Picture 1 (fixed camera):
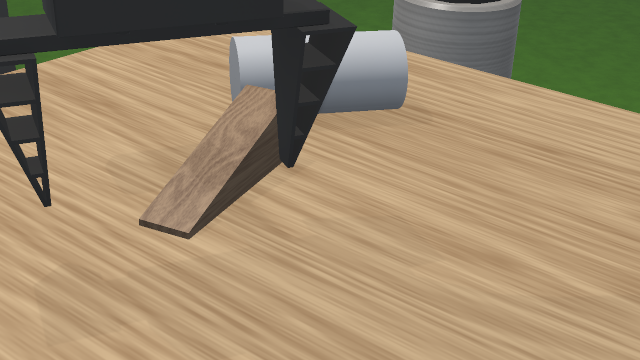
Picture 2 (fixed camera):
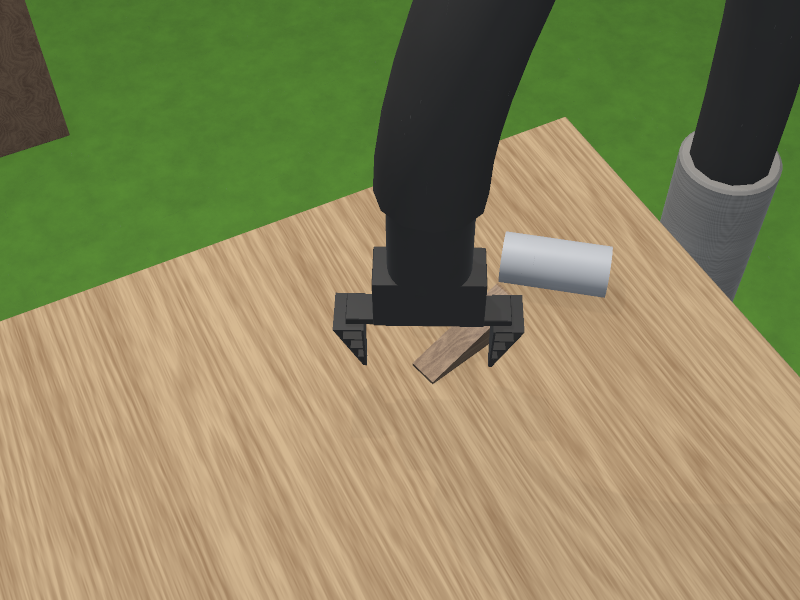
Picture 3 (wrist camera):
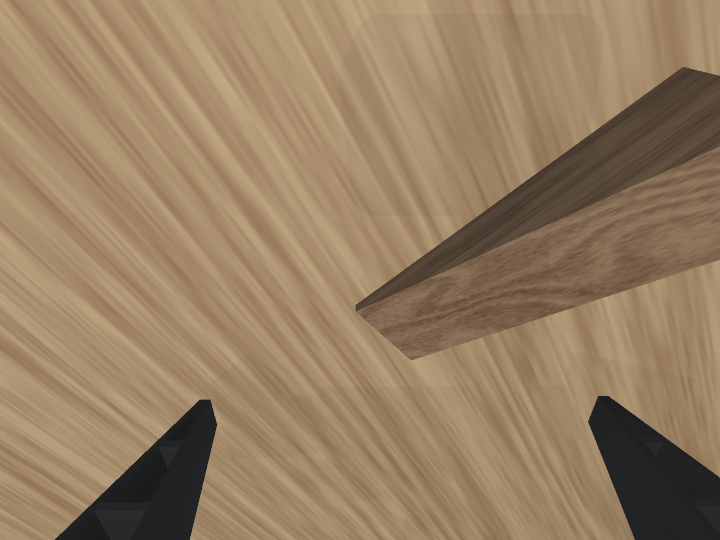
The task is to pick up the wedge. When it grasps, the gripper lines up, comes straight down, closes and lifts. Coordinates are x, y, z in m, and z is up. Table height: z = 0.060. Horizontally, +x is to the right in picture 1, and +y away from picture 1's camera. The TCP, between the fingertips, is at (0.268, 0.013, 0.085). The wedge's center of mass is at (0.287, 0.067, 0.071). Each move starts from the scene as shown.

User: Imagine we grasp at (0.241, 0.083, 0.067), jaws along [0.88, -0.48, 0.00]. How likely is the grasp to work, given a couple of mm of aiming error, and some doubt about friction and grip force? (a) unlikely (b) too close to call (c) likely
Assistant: a

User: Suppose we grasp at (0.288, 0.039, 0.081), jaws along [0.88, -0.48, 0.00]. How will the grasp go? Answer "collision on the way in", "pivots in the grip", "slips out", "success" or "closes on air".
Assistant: closes on air

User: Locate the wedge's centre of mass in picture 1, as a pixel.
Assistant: (235, 154)

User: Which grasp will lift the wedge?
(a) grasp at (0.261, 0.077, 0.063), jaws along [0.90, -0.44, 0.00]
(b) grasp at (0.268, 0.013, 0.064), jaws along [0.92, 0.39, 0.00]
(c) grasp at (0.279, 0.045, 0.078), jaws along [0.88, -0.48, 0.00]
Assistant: (a)

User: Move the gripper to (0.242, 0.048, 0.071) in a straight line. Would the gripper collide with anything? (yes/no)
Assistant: yes

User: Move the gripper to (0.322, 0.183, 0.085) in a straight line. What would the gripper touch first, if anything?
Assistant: The rod
